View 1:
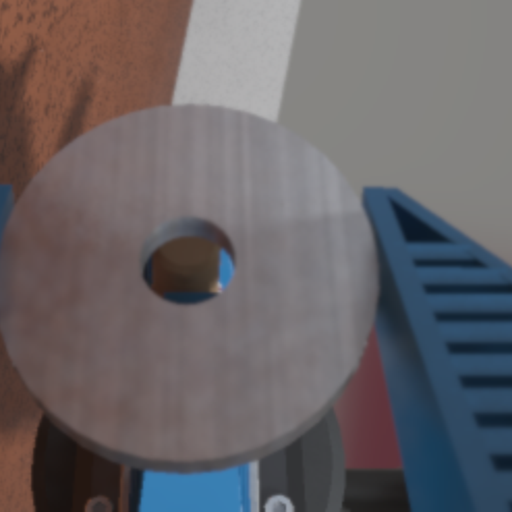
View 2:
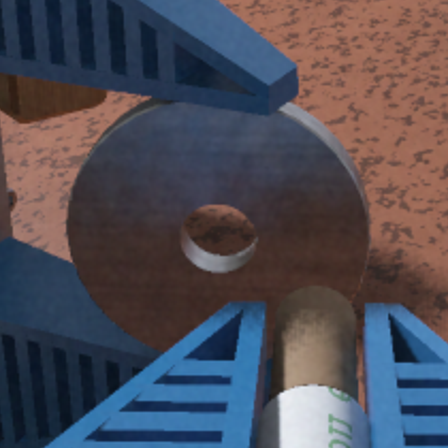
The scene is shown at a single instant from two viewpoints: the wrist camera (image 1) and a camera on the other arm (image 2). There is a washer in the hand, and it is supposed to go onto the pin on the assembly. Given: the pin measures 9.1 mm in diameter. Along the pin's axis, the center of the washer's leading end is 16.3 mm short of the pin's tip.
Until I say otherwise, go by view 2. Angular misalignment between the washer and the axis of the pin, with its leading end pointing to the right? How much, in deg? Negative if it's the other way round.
-1
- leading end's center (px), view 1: [188, 278]
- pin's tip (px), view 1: [186, 238]
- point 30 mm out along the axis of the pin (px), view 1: [188, 106]
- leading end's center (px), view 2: [218, 238]
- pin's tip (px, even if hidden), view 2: [315, 315]
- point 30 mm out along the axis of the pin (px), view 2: [317, 192]
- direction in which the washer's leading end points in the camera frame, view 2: [-0.02, 0.37, -0.93]
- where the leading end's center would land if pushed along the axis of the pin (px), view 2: [203, 312]
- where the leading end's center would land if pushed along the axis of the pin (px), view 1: [187, 336]
